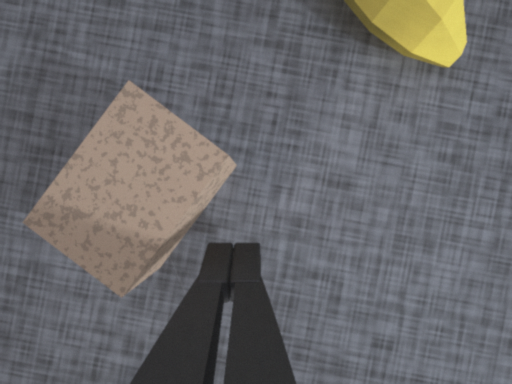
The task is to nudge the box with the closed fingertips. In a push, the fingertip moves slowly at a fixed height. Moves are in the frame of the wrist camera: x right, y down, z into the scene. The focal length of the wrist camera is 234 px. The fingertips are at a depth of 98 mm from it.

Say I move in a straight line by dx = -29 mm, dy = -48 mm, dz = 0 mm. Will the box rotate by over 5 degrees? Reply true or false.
true

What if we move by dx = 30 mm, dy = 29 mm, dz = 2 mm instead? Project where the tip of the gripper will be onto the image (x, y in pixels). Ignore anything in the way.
(305, 318)

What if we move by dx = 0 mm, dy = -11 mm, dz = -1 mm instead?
(234, 227)
